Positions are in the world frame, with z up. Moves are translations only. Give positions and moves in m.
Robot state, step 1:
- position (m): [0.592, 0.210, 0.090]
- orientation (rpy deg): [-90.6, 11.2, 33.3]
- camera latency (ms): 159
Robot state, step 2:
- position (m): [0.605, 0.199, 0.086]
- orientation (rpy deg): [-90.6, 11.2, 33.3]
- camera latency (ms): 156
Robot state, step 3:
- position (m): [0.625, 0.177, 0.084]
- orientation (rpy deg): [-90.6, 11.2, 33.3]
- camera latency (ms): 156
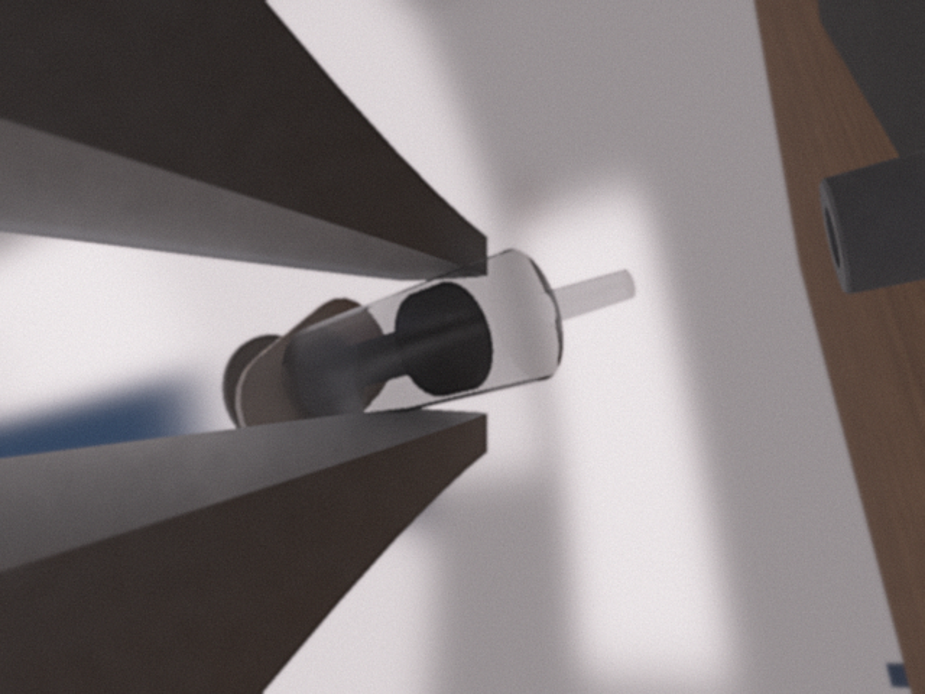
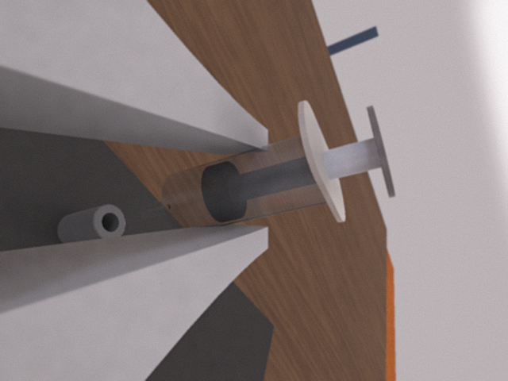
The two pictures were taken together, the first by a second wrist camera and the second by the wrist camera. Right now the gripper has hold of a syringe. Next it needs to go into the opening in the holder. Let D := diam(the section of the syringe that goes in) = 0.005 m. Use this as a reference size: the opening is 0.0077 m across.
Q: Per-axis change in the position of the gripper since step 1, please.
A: [0.033, -0.033, -0.006]

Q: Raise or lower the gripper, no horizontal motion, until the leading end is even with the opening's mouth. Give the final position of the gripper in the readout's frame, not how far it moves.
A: [0.625, 0.177, 0.060]
